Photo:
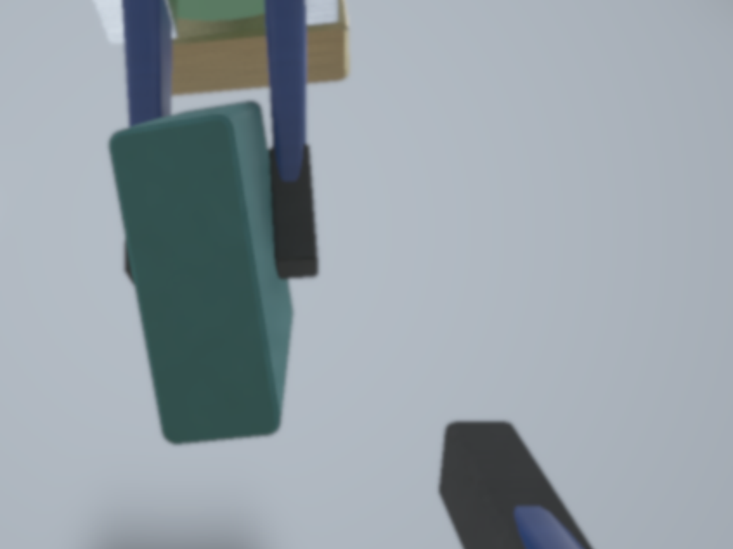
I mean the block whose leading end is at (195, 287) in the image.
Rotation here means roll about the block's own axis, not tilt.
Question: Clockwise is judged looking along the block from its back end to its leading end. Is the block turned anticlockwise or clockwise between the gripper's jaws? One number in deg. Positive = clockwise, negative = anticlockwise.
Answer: 4.4

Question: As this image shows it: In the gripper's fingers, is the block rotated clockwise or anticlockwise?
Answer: Anticlockwise

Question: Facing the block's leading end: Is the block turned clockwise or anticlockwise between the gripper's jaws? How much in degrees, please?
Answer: 4.4° anticlockwise
